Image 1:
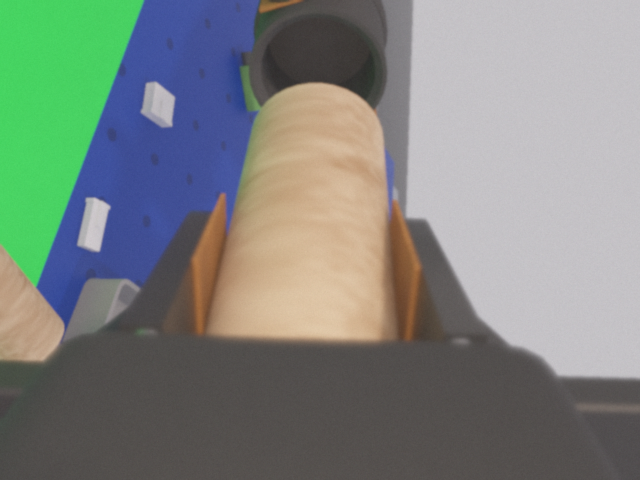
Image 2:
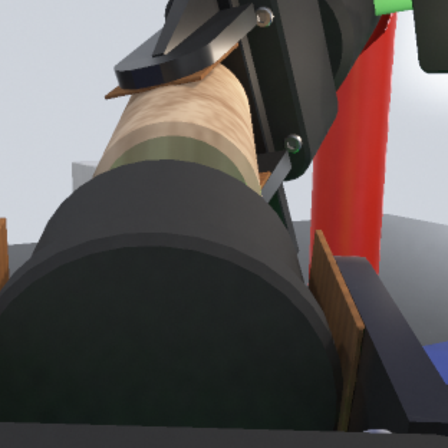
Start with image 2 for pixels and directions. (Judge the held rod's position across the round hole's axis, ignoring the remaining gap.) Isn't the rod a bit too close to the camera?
Yes
